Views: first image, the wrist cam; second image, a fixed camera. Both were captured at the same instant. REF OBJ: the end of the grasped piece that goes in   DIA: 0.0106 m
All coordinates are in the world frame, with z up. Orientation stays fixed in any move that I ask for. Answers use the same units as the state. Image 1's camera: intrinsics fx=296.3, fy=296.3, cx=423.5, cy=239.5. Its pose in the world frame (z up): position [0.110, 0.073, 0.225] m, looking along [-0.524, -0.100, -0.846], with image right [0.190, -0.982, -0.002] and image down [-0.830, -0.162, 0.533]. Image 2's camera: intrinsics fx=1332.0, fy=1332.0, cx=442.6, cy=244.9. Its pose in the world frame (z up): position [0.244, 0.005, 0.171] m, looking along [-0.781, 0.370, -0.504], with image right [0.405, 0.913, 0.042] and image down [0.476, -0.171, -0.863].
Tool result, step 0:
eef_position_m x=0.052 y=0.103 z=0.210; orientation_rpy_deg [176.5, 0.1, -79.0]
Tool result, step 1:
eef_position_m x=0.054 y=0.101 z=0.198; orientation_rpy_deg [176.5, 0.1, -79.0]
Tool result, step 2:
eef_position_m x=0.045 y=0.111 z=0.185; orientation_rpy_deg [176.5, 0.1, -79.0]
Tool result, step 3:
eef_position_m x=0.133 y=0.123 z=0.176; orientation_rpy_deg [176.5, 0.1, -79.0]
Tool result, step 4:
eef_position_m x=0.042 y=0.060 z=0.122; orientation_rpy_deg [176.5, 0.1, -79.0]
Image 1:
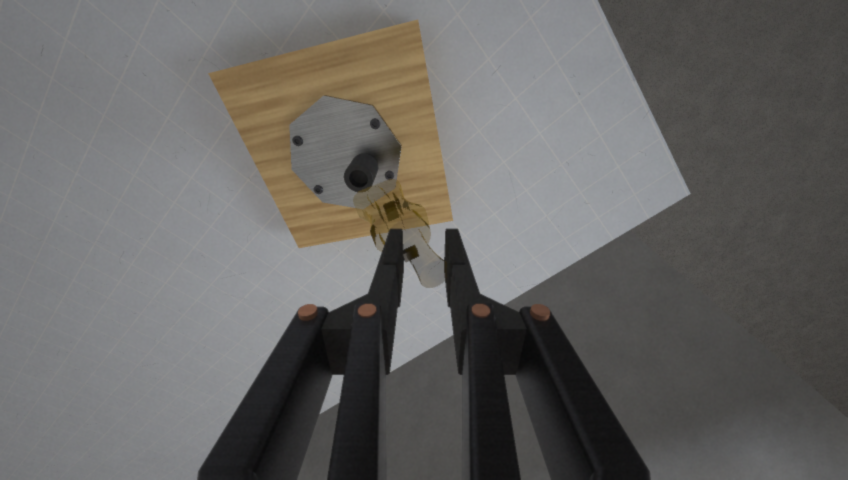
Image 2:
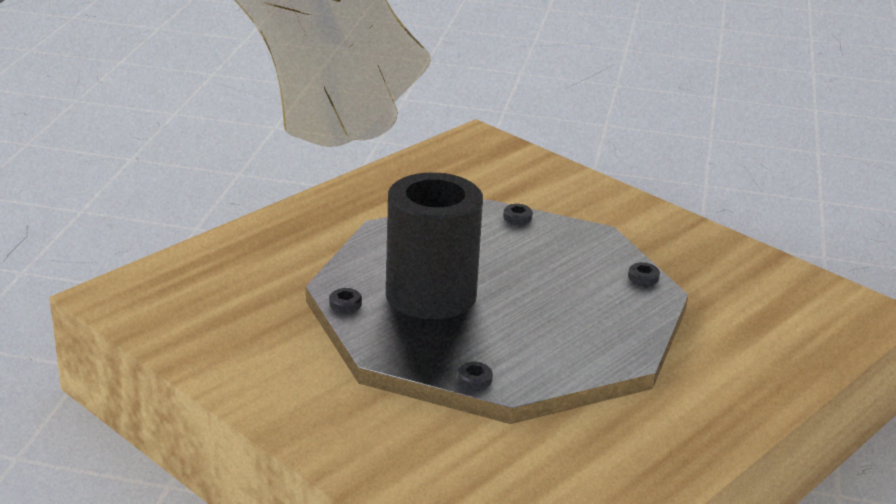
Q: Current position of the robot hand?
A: x=0.042 y=0.060 z=0.122

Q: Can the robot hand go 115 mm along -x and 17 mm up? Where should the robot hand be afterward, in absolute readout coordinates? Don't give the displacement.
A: x=-0.073 y=0.060 z=0.139

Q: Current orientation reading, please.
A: [176.5, 0.1, -79.0]

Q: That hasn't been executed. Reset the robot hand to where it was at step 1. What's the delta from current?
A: x=0.012 y=0.041 z=0.076

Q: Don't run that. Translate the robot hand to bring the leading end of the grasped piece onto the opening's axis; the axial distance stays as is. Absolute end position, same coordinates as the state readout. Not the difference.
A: x=0.043 y=0.073 z=0.122
